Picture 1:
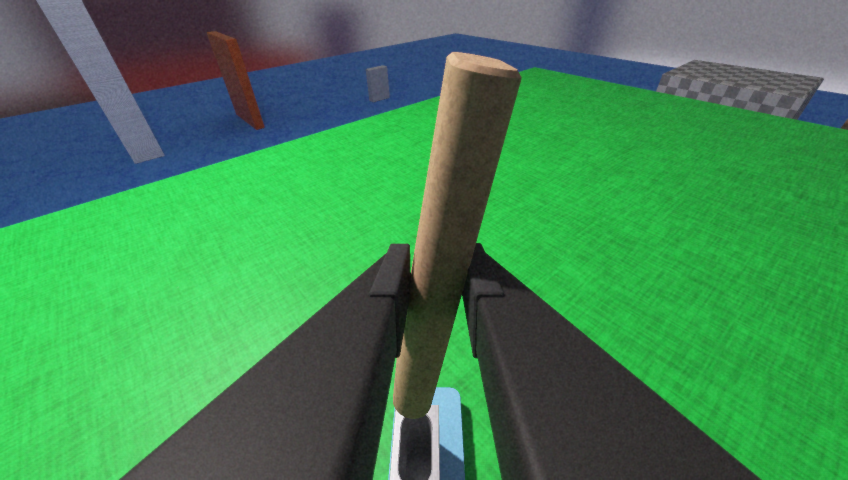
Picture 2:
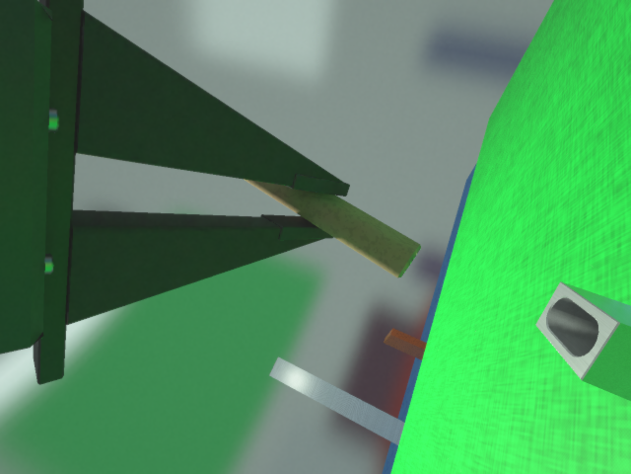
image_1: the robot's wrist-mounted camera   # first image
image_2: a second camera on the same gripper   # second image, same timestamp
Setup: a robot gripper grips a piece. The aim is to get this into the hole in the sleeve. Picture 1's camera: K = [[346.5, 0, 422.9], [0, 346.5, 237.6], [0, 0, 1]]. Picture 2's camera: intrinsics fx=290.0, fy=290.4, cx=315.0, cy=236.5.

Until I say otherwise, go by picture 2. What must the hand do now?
Tilt the piece's rear end 11° down in the image and 5° closer to the camera, pivoting on its tip. Move the piece 2 mm down in the image. Then push it straight in.
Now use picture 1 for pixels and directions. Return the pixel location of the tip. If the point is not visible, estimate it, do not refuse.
[412, 379]
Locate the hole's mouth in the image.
[415, 446]
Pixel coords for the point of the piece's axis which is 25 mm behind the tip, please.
[422, 337]
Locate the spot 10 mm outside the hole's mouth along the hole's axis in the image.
[414, 438]
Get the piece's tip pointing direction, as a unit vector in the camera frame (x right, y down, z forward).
[-0.15, 0.84, 0.52]
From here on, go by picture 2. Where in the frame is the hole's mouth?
[568, 323]
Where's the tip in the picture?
[411, 261]
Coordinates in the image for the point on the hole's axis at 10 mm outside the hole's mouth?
[542, 314]
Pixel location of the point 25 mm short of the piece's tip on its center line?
[367, 234]
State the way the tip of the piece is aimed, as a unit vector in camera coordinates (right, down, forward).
[0.79, 0.52, -0.32]
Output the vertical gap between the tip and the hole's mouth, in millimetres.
68
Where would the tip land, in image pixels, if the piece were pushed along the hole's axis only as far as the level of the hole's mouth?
[571, 320]
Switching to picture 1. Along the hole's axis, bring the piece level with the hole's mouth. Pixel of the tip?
[418, 446]
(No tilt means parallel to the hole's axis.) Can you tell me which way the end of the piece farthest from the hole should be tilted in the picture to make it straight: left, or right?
Left
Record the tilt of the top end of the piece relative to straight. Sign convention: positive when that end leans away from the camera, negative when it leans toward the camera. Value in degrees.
6°
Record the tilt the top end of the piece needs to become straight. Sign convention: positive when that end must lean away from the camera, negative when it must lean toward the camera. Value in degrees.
-6°
